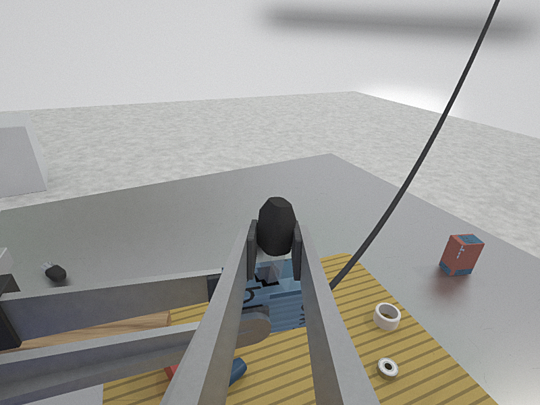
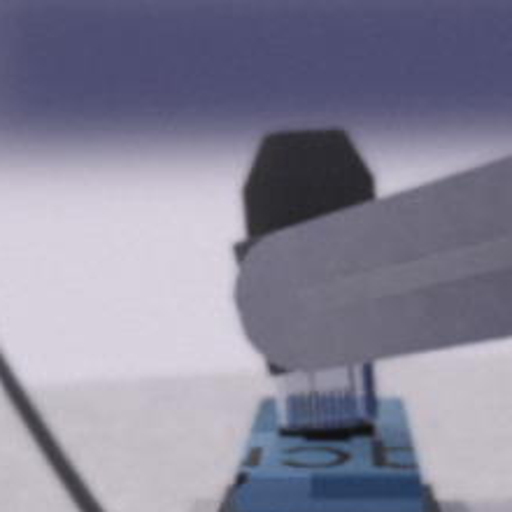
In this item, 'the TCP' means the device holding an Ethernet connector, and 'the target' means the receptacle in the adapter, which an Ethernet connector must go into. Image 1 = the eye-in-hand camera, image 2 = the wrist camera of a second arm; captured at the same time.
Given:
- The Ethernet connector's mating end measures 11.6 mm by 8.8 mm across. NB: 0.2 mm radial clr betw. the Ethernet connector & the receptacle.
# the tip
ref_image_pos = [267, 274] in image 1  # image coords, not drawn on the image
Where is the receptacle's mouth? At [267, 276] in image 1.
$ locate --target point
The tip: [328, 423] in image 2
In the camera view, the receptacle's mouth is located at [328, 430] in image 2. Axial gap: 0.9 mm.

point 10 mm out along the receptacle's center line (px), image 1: [268, 258]
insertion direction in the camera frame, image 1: [-0.06, 0.86, 0.51]
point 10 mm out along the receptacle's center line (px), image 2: [328, 352]
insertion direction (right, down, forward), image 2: [0.00, 0.97, 0.24]
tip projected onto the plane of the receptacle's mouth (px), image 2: [328, 430]
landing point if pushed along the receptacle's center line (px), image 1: [267, 276]
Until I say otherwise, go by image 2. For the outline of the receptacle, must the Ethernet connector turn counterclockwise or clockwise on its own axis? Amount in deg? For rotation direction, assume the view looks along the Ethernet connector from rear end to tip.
clockwise, 14°
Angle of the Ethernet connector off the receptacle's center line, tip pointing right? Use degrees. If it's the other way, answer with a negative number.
5
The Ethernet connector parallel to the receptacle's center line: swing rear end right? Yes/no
yes
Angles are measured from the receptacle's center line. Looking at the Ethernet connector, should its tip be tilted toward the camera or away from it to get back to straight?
away
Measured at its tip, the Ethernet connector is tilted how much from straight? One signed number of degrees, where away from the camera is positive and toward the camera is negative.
-7°
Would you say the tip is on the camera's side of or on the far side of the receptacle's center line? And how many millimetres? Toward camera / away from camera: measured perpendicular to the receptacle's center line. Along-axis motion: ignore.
0.0 mm
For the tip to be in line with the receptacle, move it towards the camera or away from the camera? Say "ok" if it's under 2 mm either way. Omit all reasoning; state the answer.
ok
